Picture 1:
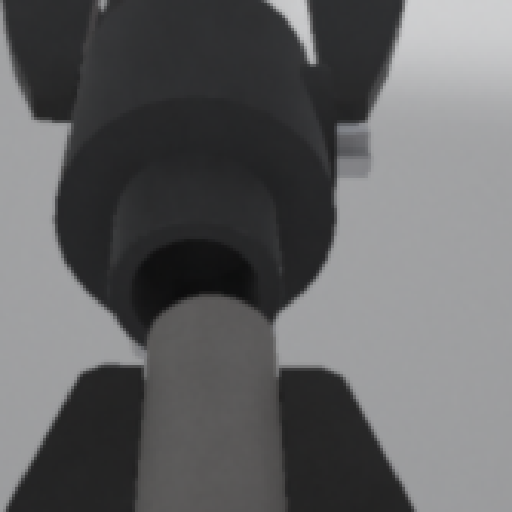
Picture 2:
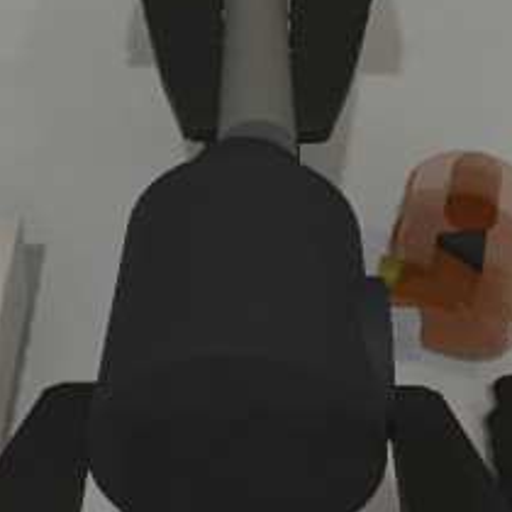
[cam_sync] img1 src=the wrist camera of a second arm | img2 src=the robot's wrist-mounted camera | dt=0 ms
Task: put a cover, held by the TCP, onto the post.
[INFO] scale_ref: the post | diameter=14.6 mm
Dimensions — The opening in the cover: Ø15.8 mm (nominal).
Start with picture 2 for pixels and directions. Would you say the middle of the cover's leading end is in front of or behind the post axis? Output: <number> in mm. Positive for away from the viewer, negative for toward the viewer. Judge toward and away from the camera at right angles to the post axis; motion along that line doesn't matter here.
-0.1

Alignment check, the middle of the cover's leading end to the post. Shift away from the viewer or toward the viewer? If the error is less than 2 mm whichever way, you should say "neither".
neither

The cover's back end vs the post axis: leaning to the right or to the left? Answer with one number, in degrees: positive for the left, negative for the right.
0.9

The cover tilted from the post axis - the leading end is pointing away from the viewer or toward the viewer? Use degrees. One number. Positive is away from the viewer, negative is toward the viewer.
2.5
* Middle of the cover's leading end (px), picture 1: (195, 293)
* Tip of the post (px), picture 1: (211, 346)
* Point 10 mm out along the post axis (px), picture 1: (212, 285)
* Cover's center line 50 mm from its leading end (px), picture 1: (196, 86)
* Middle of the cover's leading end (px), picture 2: (245, 184)
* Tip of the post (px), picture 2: (256, 151)
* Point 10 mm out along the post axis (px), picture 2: (257, 190)
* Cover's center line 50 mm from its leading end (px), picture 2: (236, 453)
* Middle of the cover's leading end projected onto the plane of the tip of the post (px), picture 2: (245, 150)
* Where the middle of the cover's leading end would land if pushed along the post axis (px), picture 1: (194, 347)
